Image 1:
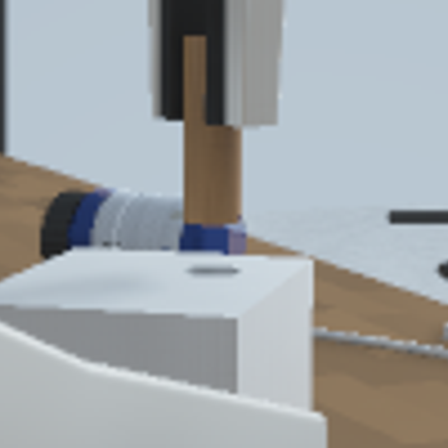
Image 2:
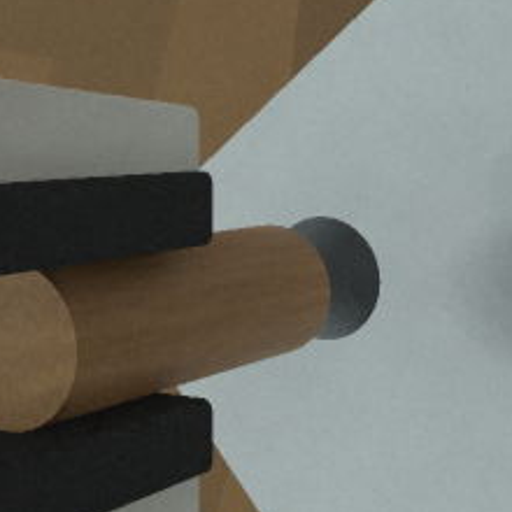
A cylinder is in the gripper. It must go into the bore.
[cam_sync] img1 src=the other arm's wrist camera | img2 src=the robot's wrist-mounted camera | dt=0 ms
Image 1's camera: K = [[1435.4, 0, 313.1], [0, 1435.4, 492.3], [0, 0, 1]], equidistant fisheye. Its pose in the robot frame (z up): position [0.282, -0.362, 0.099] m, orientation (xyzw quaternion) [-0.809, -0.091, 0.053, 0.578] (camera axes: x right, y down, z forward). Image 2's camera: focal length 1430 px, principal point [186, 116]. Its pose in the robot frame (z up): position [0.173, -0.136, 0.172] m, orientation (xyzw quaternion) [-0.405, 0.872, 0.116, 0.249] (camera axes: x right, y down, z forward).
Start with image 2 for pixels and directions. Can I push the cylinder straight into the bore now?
Yes. It's lined up and straight, so guide it straight in.
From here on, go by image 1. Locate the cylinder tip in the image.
[212, 221]
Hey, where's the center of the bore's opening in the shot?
[211, 271]
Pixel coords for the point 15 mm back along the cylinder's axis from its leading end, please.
[212, 149]
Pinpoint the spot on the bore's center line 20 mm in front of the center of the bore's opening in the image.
[212, 175]
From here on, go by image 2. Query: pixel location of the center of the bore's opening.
[323, 278]
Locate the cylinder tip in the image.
[272, 289]
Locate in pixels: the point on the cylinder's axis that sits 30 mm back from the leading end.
[79, 330]
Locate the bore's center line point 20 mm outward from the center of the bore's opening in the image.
[219, 300]
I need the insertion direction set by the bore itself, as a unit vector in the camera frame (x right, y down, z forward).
[0.53, 0.00, 0.85]
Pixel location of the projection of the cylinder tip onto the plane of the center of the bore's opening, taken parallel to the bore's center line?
[323, 278]
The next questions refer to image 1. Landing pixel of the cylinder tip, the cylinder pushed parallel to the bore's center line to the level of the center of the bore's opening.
[212, 271]
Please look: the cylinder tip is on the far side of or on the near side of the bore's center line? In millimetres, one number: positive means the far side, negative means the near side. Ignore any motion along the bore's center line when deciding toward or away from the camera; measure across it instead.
0
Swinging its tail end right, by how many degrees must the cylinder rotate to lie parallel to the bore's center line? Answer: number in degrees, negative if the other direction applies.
0
